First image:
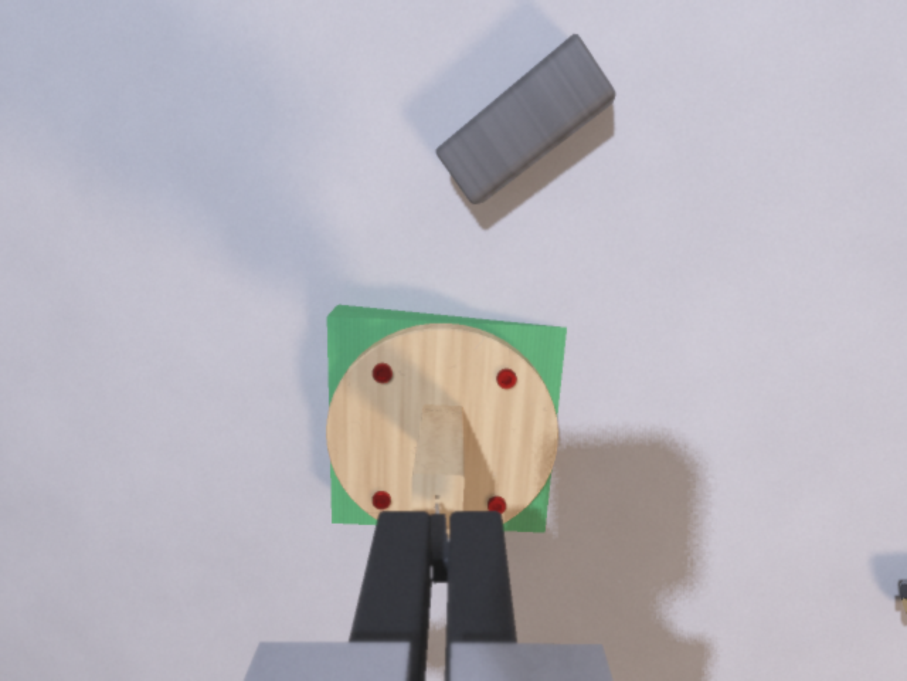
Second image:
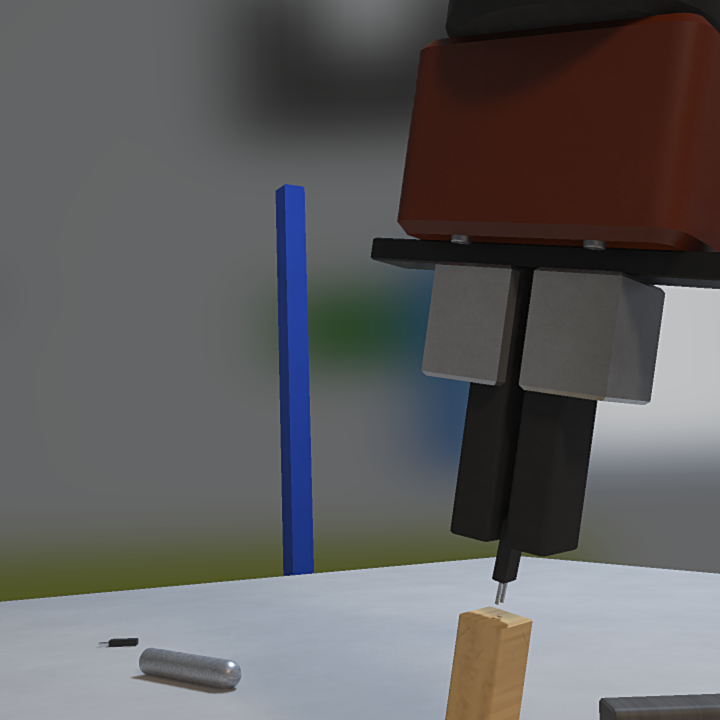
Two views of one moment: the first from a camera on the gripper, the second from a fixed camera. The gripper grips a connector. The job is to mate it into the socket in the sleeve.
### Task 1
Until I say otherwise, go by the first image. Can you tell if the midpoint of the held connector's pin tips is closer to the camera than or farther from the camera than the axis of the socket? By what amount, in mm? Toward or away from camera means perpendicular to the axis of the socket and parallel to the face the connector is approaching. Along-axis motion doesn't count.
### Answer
0.5 mm closer
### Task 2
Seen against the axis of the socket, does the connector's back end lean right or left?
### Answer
Right
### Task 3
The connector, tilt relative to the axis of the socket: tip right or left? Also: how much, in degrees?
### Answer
5° left
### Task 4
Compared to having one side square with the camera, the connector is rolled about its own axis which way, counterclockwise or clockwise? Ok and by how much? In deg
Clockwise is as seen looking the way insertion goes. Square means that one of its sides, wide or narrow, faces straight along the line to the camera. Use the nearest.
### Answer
Can't tell exactly from this view: probably between 7° clockwise and 22° counterclockwise. A closer look or another angle would help.
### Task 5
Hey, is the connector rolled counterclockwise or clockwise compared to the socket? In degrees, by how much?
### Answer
Unclear from this view: probably between 13° clockwise and 15° counterclockwise. A closer look or another angle would help.
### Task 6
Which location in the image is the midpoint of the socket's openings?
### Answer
(437,502)
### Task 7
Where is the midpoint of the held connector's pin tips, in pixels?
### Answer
(436,508)
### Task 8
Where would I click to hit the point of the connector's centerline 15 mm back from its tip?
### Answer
(439,551)
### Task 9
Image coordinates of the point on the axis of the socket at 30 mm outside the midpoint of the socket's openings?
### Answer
(431,590)
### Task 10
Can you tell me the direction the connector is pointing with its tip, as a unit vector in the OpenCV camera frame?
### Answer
[-0.07, -0.32, 0.94]
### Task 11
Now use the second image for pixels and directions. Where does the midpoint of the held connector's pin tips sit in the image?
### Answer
(499,603)
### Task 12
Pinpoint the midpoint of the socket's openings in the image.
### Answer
(496,617)
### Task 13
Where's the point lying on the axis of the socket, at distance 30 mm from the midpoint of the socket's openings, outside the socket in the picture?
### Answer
(512,496)
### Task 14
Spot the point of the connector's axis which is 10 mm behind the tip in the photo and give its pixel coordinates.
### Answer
(507,563)
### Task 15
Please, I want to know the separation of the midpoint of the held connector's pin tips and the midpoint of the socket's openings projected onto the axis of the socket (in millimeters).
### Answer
3.4
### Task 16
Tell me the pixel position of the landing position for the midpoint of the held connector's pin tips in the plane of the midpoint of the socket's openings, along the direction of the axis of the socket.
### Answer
(497,617)
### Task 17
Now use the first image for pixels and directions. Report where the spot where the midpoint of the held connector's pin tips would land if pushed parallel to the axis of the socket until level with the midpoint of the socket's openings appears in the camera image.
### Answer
(437,500)
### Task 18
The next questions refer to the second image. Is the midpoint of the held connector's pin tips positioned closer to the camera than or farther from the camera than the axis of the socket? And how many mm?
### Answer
0.4 mm farther
